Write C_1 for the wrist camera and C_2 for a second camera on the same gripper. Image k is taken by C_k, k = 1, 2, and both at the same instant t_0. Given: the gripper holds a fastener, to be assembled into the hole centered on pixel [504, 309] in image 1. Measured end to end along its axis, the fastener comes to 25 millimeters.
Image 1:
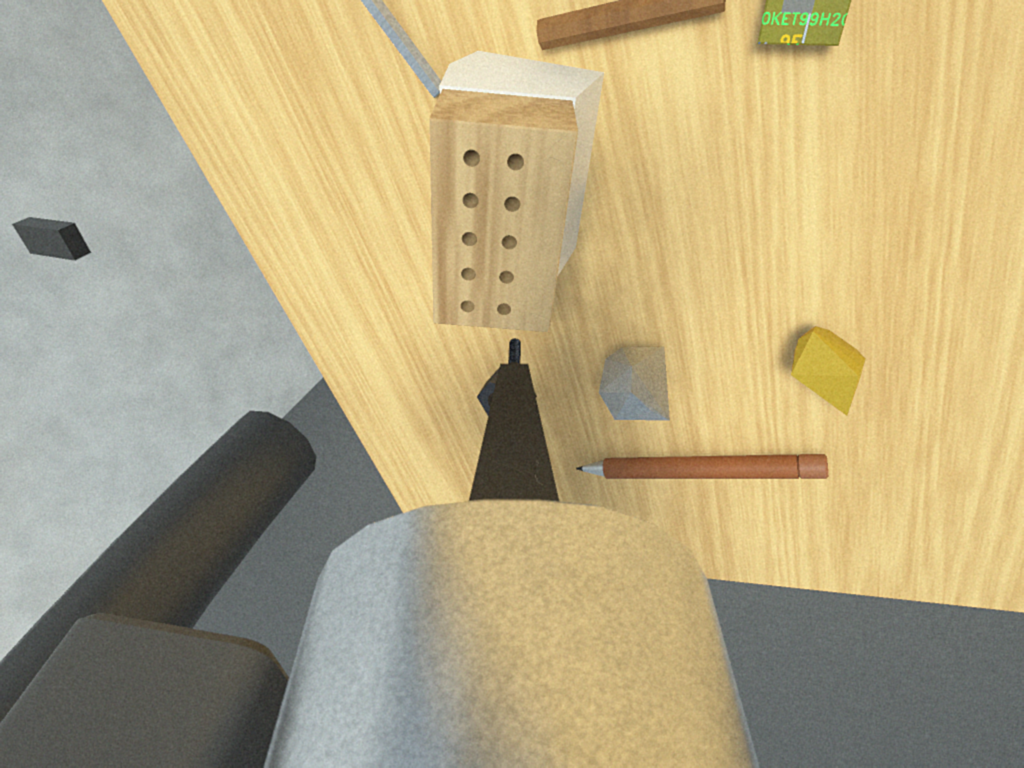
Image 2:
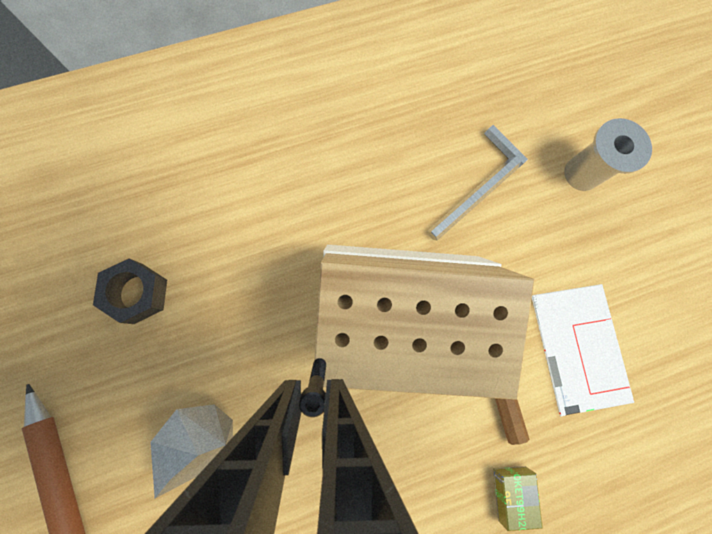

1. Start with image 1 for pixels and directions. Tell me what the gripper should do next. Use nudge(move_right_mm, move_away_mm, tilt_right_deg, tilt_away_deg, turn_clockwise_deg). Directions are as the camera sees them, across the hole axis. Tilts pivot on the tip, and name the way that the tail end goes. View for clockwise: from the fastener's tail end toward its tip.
nudge(-4.2, -6.2, 0, 0, 0)
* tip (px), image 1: (515, 342)
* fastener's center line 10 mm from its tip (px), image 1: (514, 361)
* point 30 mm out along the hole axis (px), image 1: (500, 366)
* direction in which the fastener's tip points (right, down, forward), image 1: [0.02, -0.66, 0.75]
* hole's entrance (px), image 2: (342, 340)
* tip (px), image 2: (319, 364)
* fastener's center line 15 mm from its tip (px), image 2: (315, 386)
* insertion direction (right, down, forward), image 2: [-0.03, -0.14, 0.99]
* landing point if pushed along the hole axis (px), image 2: (321, 352)
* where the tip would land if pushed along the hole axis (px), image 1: (515, 325)
